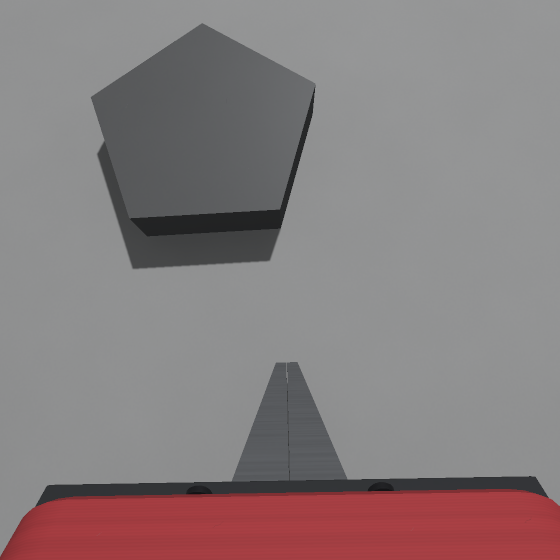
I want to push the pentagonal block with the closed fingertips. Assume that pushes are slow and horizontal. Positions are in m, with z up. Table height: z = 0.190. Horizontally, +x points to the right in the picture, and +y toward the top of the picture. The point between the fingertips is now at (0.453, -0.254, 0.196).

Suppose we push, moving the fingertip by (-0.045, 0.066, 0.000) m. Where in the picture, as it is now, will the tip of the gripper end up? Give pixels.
(156, 173)

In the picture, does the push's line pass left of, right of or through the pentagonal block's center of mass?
Left of it

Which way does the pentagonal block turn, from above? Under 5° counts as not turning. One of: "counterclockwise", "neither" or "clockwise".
clockwise
